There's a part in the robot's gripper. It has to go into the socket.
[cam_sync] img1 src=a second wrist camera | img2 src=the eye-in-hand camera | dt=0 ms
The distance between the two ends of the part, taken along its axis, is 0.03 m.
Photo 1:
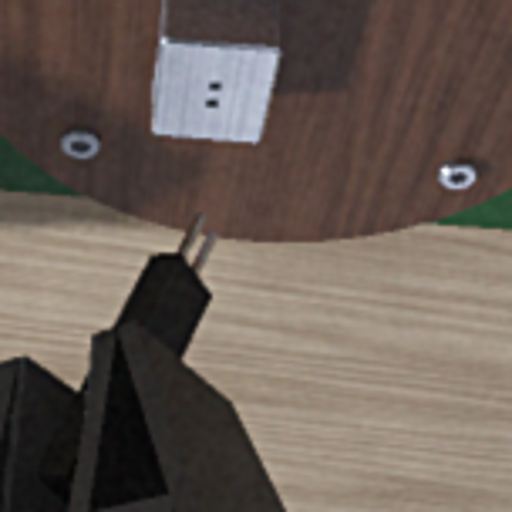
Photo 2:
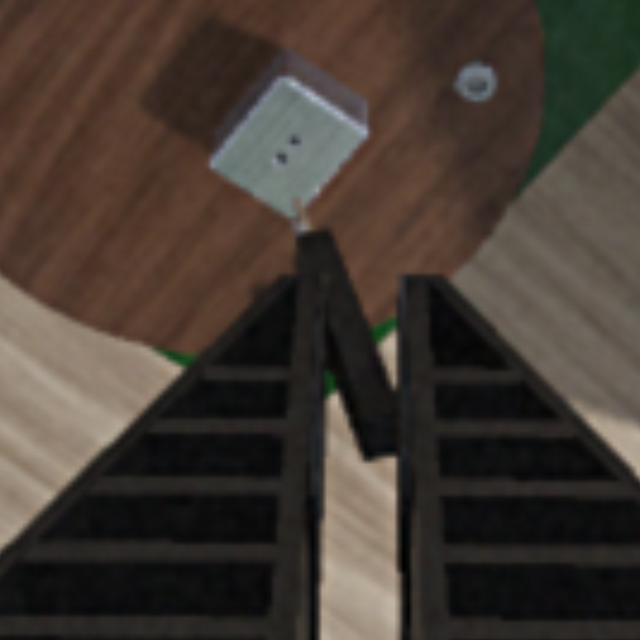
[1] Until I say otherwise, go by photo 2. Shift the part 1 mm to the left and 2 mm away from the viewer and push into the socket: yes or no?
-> No. Swing the part's back end 18° to the left and 11° toward the viewer, pivoting on its tip. Turn it 37° clockwise, as seen from its back end. Then make that move, and guide it straight in.
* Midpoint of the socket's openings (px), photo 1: (213, 95)
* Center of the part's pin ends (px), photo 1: (207, 224)
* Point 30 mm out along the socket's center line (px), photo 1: (209, 354)
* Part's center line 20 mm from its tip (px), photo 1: (120, 396)
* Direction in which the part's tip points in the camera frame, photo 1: [0.35, -0.75, 0.56]
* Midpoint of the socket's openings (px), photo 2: (288, 150)
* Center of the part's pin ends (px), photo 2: (295, 210)
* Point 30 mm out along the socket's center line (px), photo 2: (273, 311)
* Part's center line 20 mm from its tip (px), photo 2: (351, 355)
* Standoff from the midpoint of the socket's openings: 15 mm
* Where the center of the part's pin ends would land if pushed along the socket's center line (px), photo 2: (300, 138)
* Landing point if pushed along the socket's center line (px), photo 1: (209, 109)
